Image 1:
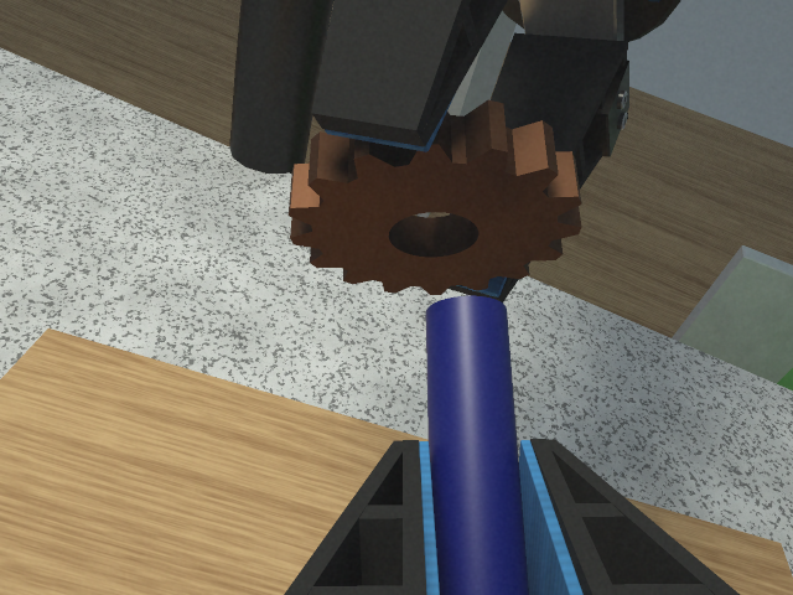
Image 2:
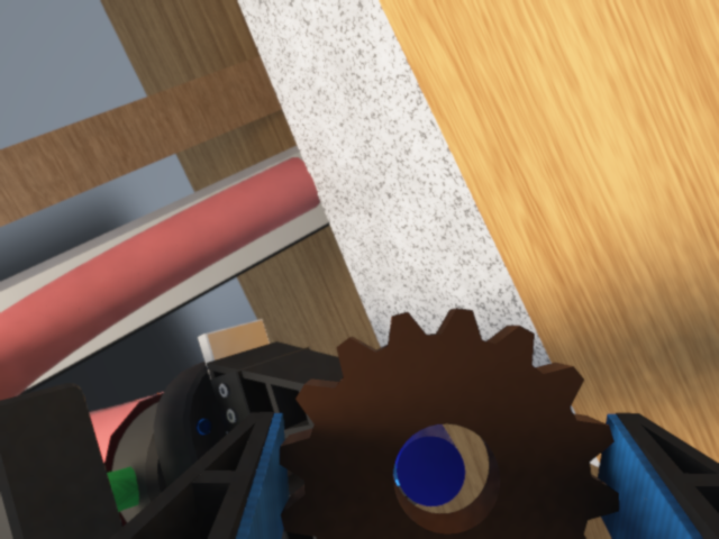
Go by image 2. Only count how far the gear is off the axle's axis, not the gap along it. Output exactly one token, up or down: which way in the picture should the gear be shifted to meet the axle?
down
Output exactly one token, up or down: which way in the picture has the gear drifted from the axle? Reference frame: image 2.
up
